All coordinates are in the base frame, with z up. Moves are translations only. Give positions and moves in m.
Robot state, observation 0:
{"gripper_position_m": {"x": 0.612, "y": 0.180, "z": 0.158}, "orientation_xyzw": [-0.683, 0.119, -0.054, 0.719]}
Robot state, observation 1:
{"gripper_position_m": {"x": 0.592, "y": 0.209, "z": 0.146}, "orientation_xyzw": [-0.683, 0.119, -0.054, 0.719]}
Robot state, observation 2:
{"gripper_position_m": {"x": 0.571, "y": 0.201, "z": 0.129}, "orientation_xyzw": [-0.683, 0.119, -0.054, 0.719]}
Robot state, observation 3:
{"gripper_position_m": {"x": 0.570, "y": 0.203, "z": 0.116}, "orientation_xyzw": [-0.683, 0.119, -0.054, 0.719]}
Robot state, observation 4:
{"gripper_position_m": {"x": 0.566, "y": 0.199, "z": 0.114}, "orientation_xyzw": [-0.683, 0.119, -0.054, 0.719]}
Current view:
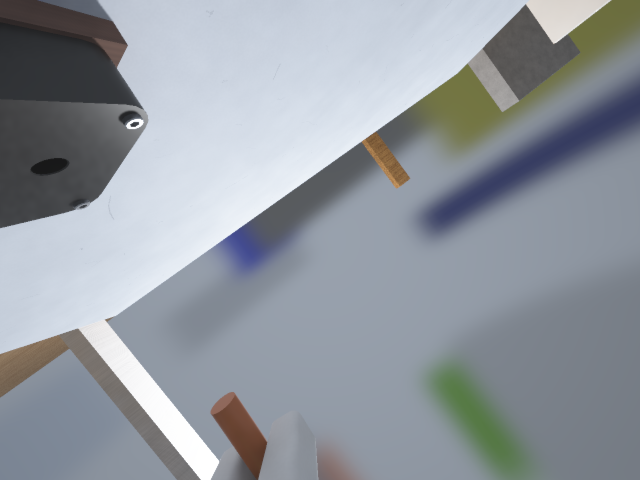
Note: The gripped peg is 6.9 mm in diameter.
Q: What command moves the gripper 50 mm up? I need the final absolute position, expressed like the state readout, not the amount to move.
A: {"x": 0.566, "y": 0.199, "z": 0.164}
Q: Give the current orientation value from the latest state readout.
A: [-0.683, 0.119, -0.054, 0.719]
